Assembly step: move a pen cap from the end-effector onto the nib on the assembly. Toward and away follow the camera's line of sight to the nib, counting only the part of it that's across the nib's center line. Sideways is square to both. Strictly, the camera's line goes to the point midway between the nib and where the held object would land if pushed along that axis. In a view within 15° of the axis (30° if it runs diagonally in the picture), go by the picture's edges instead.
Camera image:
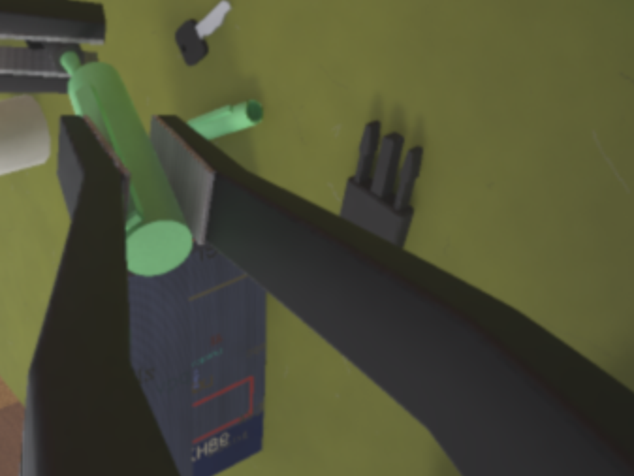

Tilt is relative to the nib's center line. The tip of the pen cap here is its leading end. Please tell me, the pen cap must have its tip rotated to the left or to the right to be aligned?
To the left.

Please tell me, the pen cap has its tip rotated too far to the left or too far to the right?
Too far to the right.

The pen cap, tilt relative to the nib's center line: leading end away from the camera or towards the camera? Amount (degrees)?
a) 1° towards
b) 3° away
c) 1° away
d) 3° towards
b

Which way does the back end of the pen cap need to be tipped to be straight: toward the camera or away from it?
The back end needs to be tipped away from the camera.

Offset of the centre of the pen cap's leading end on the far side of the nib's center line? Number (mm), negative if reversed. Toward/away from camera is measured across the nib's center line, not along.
-0.1
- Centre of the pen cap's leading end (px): (94, 85)
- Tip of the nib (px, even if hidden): (79, 77)
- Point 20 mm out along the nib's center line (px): (106, 127)
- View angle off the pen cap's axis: 32°

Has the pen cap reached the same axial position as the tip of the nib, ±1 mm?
No
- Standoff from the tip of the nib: 5.4 mm
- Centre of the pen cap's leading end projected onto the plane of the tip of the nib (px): (87, 72)
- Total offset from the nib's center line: 2.1 mm
